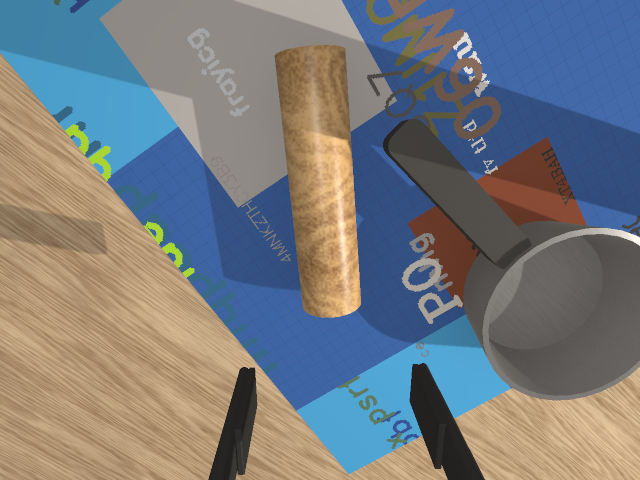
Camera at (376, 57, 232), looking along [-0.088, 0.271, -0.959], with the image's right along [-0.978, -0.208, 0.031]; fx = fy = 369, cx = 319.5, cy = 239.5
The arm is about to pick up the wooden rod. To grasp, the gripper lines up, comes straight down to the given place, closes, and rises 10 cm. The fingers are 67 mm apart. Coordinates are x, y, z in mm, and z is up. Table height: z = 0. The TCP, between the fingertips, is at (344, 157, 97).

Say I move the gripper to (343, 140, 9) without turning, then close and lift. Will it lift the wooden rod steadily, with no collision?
Yes.
